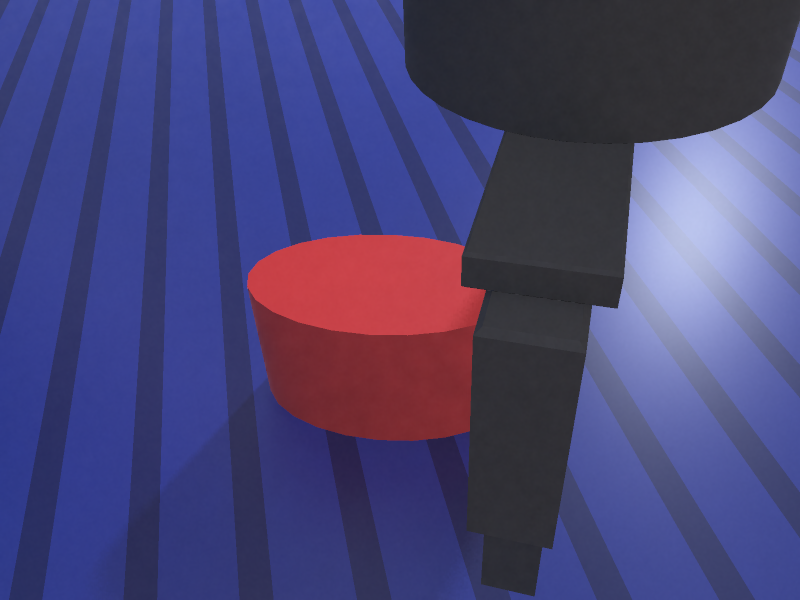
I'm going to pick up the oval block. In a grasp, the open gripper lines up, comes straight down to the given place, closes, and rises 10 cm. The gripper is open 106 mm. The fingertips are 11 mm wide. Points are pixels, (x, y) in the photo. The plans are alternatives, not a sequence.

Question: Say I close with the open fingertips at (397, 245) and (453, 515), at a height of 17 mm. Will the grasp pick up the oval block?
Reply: Yes.

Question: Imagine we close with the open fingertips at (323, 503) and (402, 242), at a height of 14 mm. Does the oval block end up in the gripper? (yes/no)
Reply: yes

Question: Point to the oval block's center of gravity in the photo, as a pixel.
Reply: (385, 336)
